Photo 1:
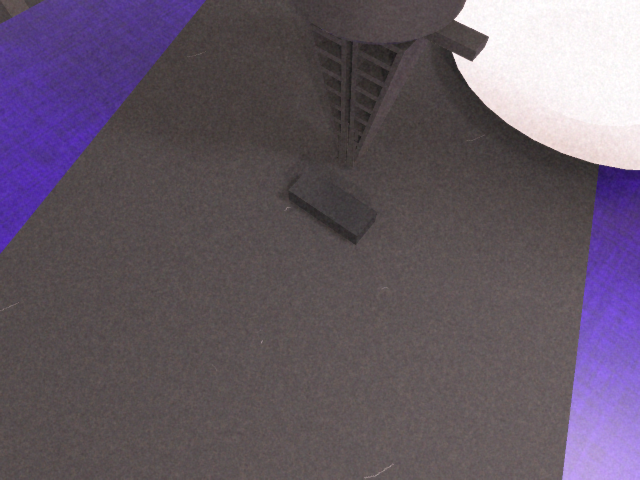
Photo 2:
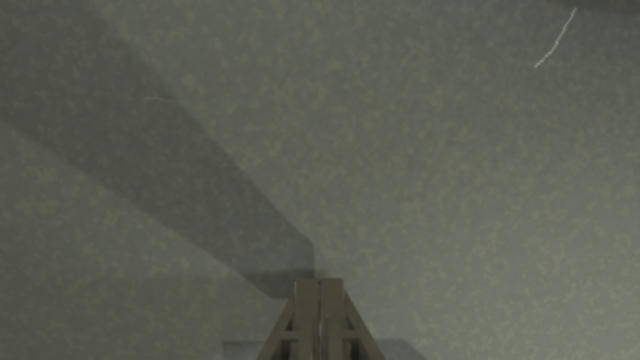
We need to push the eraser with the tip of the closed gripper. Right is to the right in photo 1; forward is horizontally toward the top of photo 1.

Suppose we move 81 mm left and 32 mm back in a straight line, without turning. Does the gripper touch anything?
Yes.
